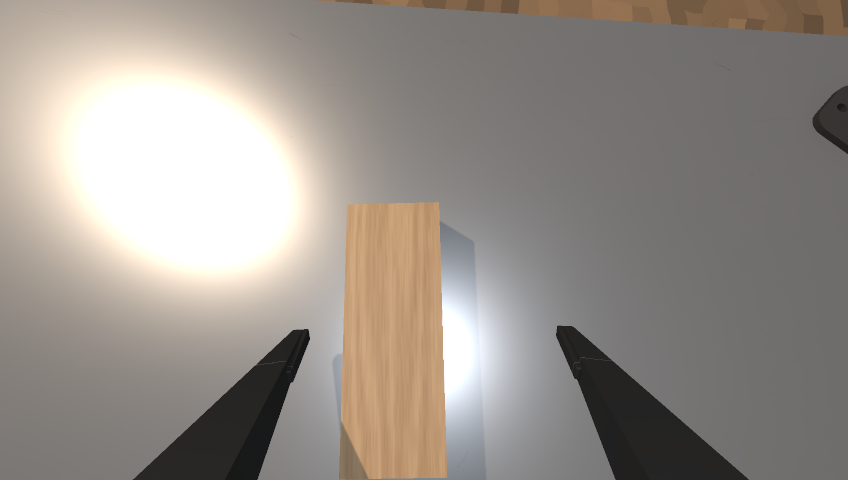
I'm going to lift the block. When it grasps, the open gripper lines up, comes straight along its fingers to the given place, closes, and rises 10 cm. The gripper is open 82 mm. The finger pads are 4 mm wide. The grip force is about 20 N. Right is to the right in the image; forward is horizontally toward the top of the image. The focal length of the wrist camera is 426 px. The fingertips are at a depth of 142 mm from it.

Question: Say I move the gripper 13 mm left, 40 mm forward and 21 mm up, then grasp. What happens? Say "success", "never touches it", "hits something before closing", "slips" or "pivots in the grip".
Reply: never touches it

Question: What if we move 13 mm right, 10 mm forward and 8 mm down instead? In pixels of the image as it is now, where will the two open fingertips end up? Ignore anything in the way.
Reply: (353, 306) and (584, 302)

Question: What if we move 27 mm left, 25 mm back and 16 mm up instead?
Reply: (194, 420) and (483, 417)
